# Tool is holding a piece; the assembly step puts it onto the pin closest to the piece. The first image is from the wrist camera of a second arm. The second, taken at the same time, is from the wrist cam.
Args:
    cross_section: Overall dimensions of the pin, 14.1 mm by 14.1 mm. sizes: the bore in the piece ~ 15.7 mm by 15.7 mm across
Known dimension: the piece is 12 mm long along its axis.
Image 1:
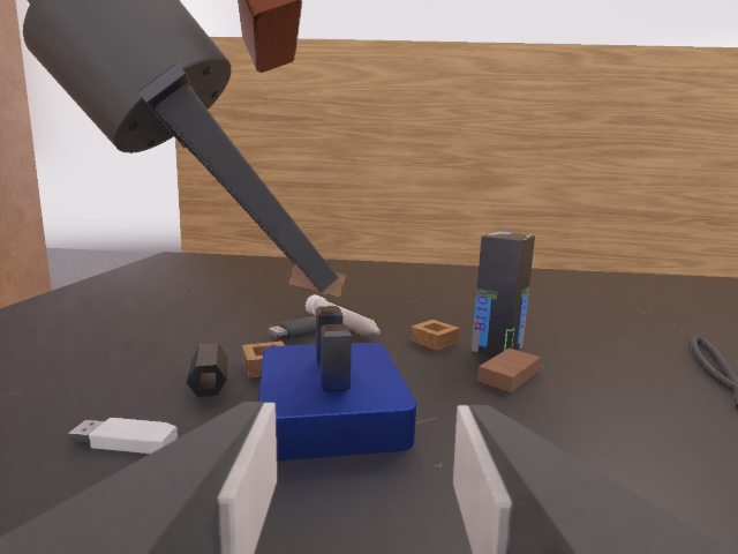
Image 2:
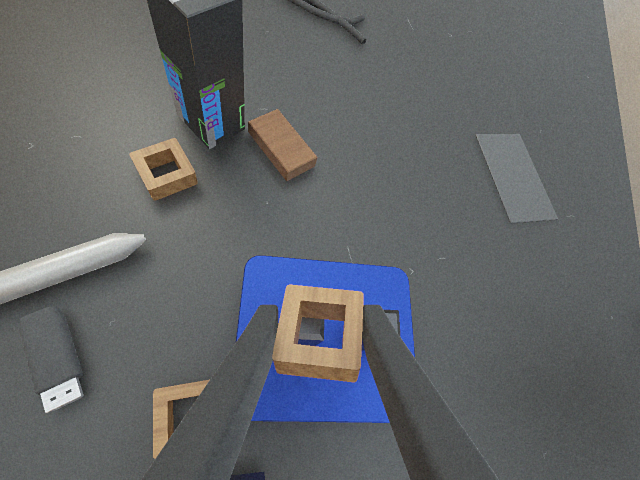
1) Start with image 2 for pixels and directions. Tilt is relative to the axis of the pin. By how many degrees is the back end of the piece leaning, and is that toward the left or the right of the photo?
10°, toward the left.

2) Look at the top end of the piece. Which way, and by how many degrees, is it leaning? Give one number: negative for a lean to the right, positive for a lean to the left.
+10°

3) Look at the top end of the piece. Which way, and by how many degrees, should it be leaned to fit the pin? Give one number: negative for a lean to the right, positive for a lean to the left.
-10°

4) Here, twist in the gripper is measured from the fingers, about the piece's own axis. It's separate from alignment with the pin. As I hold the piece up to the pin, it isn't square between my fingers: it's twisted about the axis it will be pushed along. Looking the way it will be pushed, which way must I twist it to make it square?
Counterclockwise

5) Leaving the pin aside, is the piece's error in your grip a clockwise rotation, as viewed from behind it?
Yes

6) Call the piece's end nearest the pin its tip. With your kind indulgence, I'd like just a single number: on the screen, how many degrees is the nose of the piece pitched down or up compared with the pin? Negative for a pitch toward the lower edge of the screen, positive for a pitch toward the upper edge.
-16°

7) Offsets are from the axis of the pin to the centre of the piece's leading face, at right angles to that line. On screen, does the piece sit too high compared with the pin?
No

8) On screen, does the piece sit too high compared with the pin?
No

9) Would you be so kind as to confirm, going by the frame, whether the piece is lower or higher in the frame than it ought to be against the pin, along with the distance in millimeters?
Lower, 9 mm

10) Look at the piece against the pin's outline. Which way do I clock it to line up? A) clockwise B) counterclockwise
B

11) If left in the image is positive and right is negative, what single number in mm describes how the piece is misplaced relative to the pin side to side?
-3 mm

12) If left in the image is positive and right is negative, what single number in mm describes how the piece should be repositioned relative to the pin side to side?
+3 mm

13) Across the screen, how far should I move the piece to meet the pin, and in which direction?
3 mm to the left
